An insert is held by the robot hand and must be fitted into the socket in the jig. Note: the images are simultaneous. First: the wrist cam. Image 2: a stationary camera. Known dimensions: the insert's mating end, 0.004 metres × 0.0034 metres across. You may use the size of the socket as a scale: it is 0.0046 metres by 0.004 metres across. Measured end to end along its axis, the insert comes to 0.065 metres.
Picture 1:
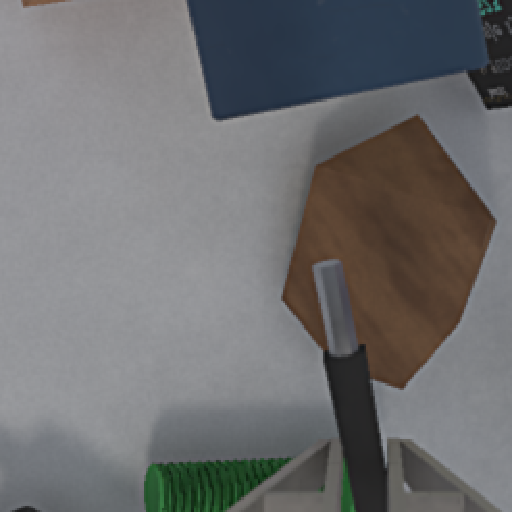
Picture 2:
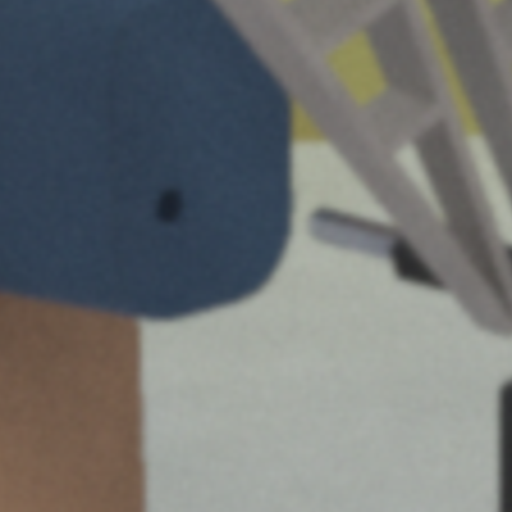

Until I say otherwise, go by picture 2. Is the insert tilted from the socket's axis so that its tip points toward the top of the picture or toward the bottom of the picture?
Up
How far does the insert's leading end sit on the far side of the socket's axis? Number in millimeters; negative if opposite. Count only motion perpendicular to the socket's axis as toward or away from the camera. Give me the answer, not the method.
0
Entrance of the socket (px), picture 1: (288, 107)
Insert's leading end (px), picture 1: (327, 263)
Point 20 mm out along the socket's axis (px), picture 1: (319, 254)
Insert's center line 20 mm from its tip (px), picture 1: (353, 401)
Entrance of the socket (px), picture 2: (170, 208)
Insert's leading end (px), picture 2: (318, 223)
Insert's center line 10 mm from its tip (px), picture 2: (390, 243)
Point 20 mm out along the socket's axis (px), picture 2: (306, 231)
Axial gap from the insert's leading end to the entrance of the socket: 21 mm
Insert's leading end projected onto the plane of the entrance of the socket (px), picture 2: (172, 198)
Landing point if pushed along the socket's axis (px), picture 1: (294, 106)
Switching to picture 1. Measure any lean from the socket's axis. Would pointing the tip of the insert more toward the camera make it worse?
Yes
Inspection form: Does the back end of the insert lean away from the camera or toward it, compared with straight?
The back end leans 5° away from the camera.
